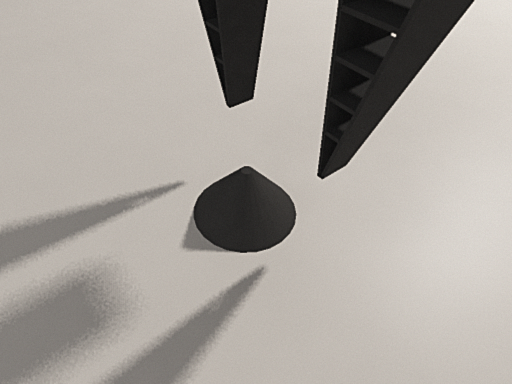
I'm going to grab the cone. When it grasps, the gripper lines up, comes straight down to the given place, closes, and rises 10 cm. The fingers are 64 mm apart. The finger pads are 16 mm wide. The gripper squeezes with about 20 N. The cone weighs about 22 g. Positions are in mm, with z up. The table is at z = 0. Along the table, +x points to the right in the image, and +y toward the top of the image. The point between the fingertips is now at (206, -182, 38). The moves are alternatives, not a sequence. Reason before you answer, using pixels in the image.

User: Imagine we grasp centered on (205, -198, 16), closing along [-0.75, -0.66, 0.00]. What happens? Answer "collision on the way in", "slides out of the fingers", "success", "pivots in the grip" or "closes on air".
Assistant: Open fingertips: (226, 217) and (319, 161)
Their height above the table: 16 mm
Way in: clear.
The fingers overlap it by 13 mm from their tips.
They meet a corner or a slope.
That's too steep for friction to hold.
Answer: slides out of the fingers

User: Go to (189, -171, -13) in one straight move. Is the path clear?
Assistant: Path of the gripper's tip: (281, 133) to (245, 189)
Height above the table: 38 mm to -13 mm
After 34 mm, a finger hits the cone at (285, 210).
Answer: No
